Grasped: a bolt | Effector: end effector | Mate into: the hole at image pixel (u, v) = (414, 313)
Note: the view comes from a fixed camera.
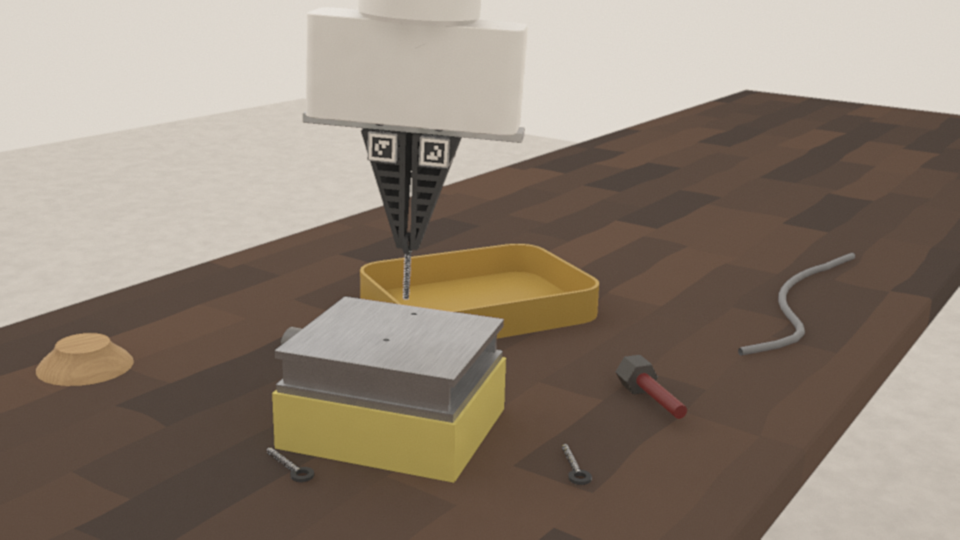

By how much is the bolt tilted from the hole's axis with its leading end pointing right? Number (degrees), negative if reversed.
-2
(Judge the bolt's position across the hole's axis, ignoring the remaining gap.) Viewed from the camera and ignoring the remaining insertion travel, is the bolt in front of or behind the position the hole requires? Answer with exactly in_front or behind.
in_front
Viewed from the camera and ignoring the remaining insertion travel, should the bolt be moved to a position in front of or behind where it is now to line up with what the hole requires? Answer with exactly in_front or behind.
behind
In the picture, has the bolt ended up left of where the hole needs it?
Yes
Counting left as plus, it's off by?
5 mm
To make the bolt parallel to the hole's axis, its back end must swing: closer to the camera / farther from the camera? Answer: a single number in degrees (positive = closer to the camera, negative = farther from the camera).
-1
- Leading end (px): (405, 298)
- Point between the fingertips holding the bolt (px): (408, 246)
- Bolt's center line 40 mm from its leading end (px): (408, 237)
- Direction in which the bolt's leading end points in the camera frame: [-0.07, 0.94, 0.34]
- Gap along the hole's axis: 18 mm
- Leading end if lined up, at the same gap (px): (414, 286)
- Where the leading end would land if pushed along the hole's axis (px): (405, 326)
